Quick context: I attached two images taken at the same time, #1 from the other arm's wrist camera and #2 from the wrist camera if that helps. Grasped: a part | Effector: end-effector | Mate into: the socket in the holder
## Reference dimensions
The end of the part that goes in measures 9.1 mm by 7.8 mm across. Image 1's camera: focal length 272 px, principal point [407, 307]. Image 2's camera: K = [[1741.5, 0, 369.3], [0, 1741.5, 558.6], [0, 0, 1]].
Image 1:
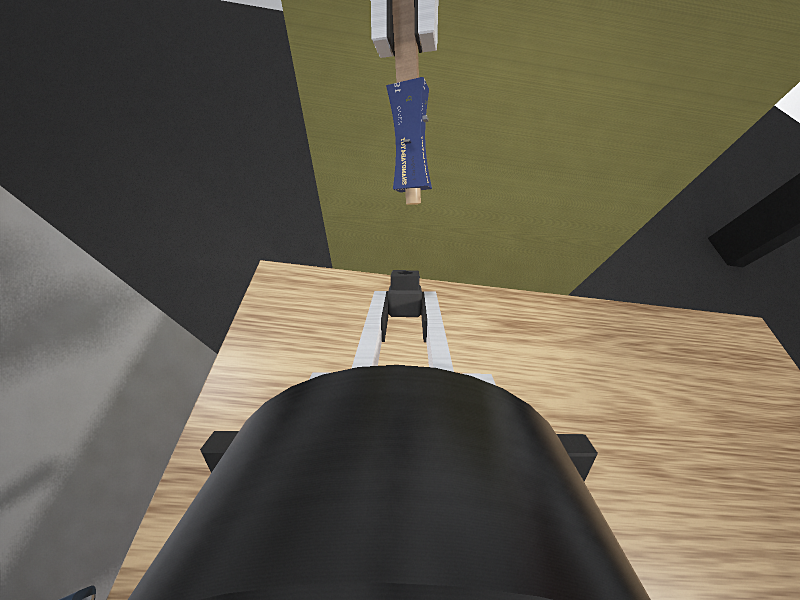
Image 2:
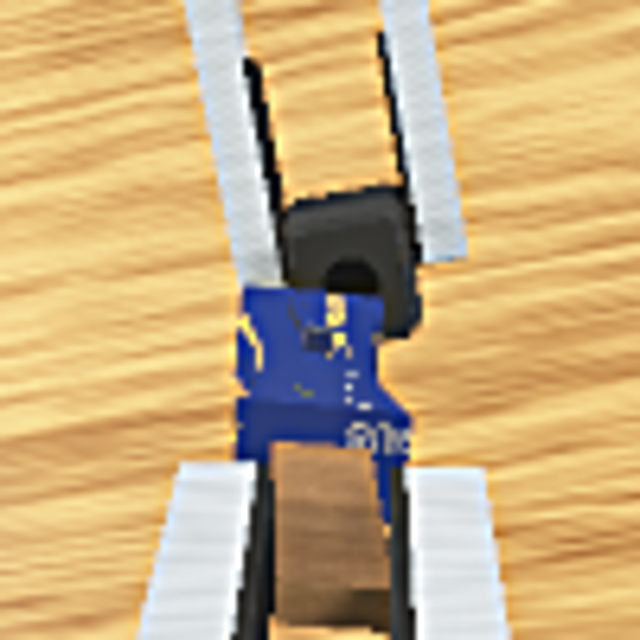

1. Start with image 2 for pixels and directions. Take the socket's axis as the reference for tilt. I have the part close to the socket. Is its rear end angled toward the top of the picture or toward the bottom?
Bottom
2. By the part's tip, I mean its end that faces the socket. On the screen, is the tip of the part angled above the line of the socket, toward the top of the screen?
Yes
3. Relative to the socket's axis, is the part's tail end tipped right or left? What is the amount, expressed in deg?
Right, 4°
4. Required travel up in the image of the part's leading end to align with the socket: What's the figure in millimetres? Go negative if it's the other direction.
-3.5
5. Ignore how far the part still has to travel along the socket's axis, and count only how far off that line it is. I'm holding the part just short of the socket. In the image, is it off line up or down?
up
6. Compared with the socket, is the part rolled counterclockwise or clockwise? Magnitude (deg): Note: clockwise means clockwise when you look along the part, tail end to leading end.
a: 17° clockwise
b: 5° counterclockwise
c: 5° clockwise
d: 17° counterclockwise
a
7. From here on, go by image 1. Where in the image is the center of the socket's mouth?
[405, 272]
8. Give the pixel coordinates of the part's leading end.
[413, 203]
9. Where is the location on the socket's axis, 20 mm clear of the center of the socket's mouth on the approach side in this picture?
[405, 237]
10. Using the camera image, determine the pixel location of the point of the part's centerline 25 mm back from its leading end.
[411, 150]
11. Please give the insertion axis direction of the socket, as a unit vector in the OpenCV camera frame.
[-0.01, 0.95, 0.30]
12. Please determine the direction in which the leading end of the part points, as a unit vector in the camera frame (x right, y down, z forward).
[0.05, 0.97, 0.25]
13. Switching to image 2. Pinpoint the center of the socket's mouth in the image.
[351, 287]
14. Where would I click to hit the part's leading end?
[307, 324]
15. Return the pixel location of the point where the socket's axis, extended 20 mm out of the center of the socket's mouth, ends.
[348, 319]
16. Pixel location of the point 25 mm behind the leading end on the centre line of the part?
[313, 383]
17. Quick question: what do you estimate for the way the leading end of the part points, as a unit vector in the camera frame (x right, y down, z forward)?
[-0.06, -0.40, 0.91]
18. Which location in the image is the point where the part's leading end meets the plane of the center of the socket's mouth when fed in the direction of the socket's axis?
[318, 264]
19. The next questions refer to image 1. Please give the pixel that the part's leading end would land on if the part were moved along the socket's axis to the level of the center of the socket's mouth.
[412, 274]
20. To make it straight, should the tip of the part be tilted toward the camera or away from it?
The tip should be tilted 3° away from the camera.
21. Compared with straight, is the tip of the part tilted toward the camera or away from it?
The tip is tilted 3° toward the camera.
